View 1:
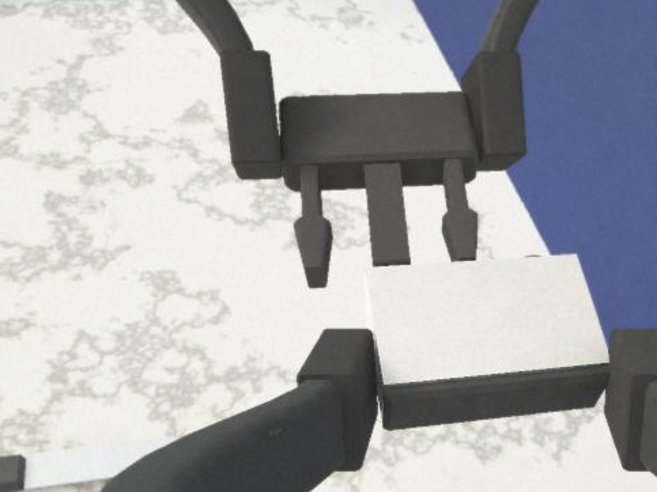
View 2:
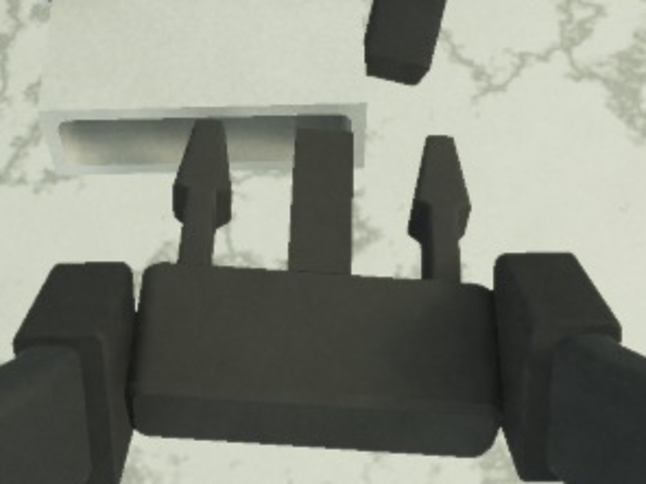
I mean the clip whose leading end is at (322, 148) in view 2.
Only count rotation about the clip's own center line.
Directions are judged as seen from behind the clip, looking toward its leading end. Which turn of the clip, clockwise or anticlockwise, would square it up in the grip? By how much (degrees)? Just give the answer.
anticlockwise, 4 degrees
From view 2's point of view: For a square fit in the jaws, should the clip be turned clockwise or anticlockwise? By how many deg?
anticlockwise, 4 degrees
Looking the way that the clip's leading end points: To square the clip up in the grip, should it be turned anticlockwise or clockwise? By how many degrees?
anticlockwise, 4 degrees
